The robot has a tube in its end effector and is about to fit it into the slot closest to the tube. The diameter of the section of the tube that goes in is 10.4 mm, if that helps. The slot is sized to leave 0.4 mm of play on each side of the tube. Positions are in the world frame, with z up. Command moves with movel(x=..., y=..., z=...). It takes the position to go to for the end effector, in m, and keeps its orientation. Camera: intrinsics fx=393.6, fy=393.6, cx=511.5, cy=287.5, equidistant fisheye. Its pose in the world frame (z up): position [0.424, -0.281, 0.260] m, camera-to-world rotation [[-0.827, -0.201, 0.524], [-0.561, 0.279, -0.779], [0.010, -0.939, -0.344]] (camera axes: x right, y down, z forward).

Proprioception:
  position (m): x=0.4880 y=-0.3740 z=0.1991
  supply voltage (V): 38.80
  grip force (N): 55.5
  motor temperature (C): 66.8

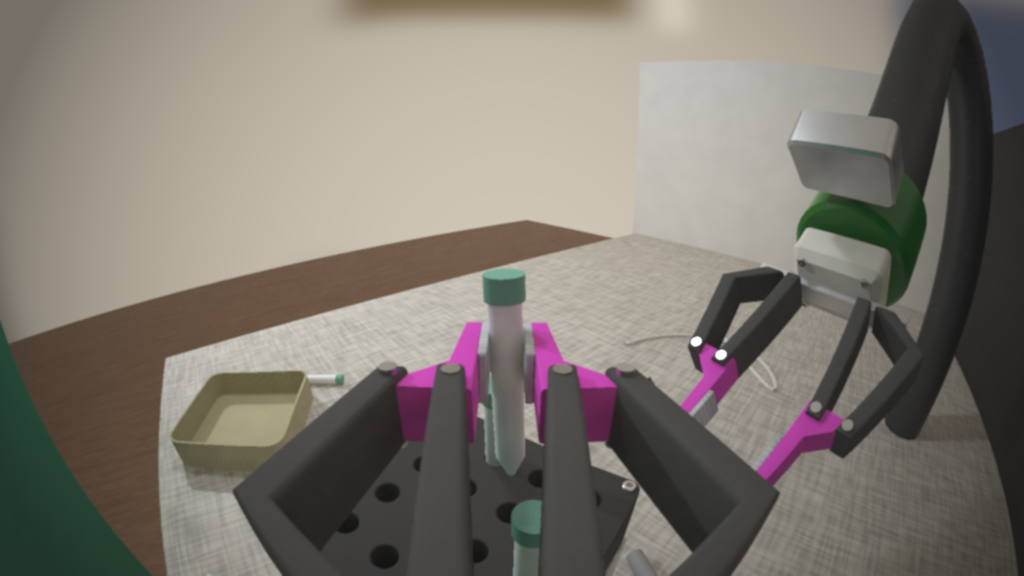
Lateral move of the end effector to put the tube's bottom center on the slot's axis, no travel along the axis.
movel(x=0.4882, y=-0.3739, z=0.1991)

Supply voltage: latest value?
38.80 V
